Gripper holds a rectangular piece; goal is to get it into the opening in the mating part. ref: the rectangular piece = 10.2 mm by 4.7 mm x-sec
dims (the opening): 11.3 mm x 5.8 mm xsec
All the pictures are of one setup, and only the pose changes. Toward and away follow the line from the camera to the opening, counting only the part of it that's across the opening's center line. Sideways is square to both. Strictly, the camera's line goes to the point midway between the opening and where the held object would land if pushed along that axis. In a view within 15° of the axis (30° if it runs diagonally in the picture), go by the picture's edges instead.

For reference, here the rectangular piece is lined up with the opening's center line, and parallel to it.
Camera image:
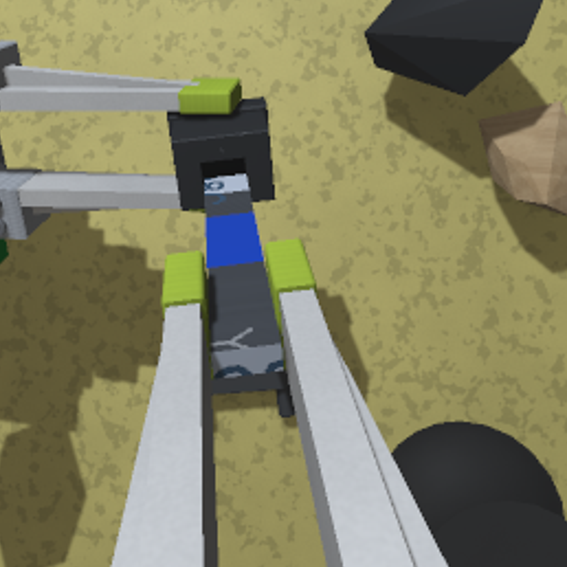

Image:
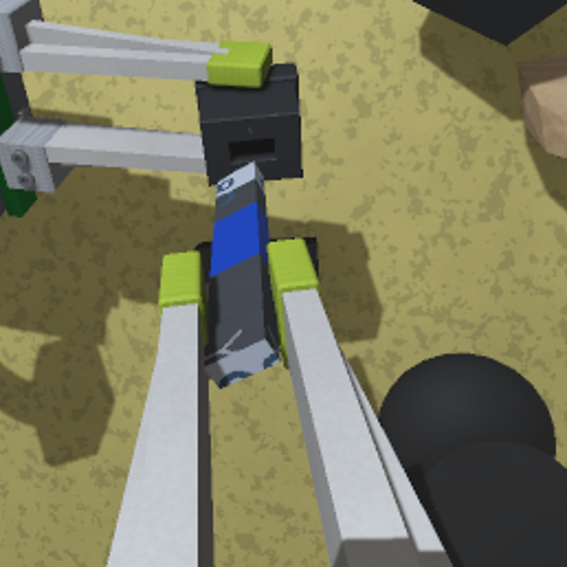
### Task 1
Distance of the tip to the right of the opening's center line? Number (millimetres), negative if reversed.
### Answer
-4
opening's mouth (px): [252, 151]

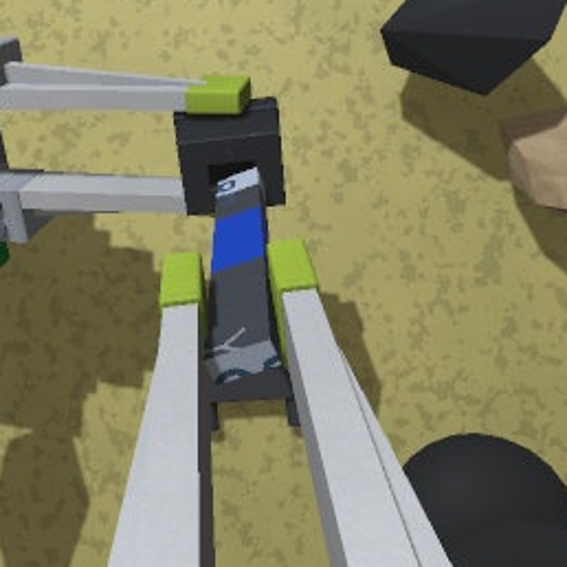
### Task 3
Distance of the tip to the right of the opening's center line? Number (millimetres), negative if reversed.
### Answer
2
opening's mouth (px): [232, 175]

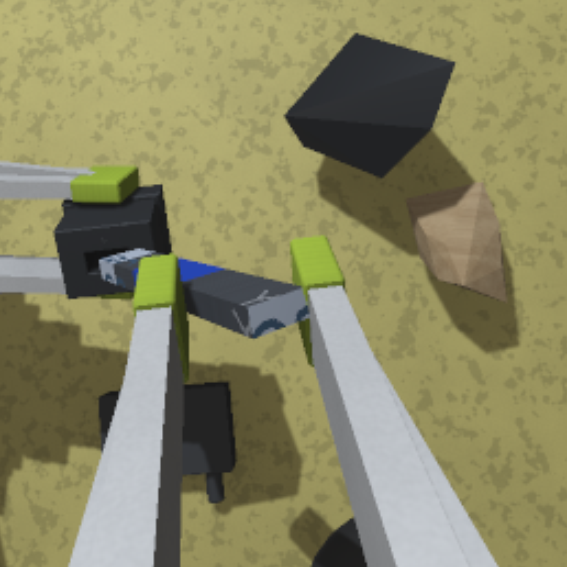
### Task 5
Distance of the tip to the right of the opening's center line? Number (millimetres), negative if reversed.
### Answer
3
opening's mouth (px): [108, 261]

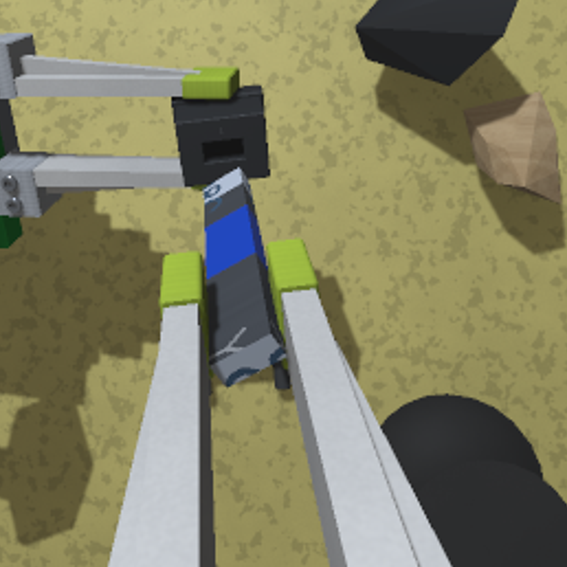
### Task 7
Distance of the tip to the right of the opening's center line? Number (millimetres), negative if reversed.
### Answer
0
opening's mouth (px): [223, 151]
